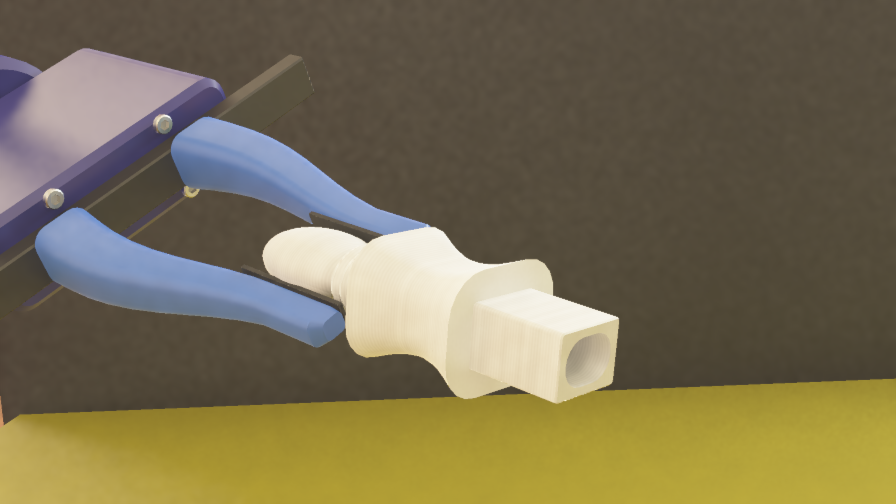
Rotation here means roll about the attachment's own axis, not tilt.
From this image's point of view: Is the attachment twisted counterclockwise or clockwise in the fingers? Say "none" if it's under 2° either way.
Clockwise
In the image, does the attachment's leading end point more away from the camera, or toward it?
Toward
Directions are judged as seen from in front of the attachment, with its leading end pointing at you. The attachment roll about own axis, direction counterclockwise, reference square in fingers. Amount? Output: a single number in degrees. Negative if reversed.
-27
